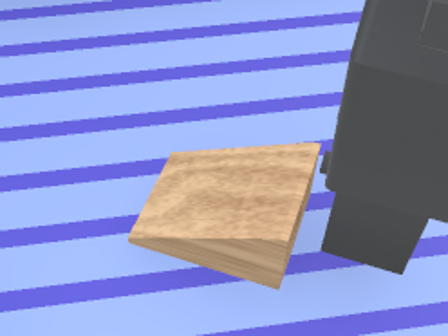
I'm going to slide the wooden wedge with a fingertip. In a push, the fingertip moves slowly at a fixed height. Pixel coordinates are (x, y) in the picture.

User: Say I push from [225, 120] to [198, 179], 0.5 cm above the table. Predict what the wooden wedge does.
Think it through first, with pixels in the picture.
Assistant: In the picture, it goes mostly down.
The center of mass is at [241, 208]. Projected to the push's height, it's at [241, 215].
The push's line passes left of the center of mass.
Pushing down, left of the center of mass, turns it counterclockwise.
Answer: It slides, and turns counterclockwise by about 15° (seen from above).
